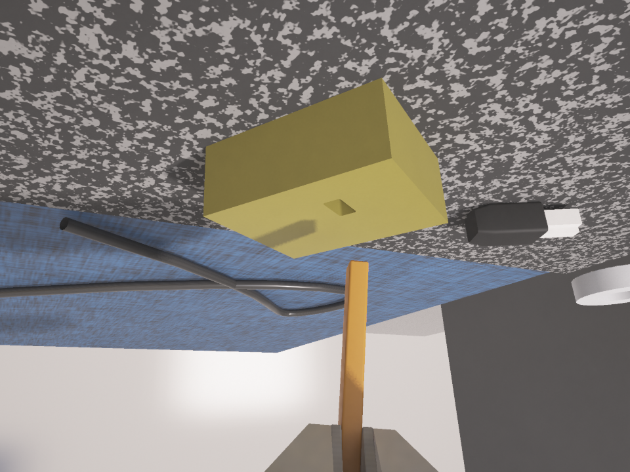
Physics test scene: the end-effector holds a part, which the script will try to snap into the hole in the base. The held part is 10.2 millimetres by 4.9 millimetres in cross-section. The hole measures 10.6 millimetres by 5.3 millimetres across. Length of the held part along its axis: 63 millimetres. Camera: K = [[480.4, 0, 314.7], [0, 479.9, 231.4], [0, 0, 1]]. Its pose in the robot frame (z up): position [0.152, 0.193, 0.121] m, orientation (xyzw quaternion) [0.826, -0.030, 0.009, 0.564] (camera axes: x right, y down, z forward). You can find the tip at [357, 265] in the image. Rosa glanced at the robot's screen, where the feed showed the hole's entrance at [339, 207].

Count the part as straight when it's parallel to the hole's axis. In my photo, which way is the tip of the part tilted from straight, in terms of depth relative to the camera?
Toward the camera
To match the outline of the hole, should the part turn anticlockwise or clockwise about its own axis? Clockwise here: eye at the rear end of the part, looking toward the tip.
anticlockwise
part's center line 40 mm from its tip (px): [349, 426]
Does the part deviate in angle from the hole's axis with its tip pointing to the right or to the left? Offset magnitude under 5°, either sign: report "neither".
right
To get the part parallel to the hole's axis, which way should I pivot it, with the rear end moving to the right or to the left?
right
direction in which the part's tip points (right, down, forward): [0.07, -0.95, 0.30]
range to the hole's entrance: 13.3 cm
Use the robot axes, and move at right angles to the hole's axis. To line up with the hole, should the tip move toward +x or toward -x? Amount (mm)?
-x, 3 mm
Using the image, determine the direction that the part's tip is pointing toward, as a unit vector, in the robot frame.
[0.12, 0.06, -0.99]
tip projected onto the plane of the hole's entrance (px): [352, 208]
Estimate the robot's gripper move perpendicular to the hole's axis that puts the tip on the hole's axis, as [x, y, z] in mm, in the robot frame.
[-3.4, 1.1, 0.0]
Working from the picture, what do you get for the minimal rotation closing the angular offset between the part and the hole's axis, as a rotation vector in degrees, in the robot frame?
[-4, 7, 0]
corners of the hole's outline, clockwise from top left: [322, 203], [339, 198], [356, 211], [340, 216]
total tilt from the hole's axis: 8°
